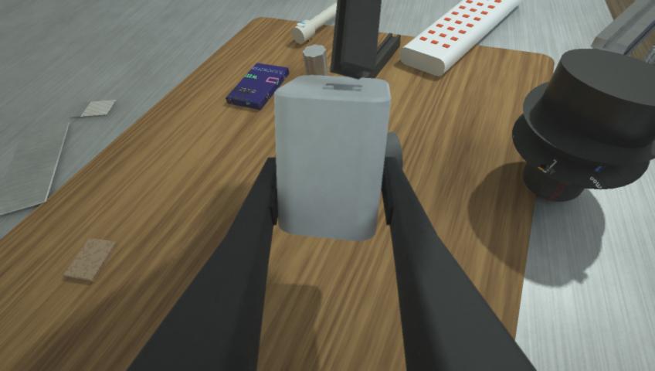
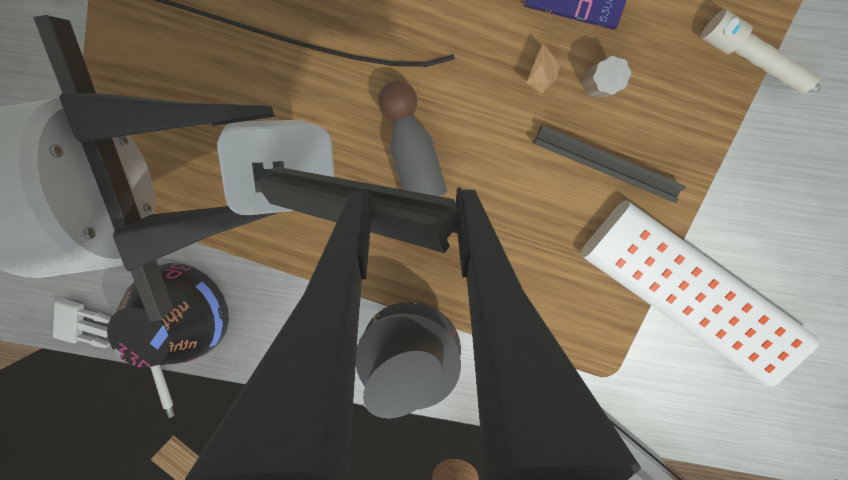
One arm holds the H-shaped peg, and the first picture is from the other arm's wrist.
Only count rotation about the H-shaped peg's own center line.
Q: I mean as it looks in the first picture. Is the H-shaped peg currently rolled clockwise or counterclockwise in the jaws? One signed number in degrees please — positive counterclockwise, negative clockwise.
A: -29
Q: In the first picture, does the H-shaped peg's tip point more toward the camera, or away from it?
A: Toward
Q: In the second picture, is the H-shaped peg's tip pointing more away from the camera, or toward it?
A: Away
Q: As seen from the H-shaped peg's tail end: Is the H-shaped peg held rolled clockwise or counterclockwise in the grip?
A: Counterclockwise
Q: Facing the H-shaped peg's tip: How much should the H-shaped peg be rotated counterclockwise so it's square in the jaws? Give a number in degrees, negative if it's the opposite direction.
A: 29
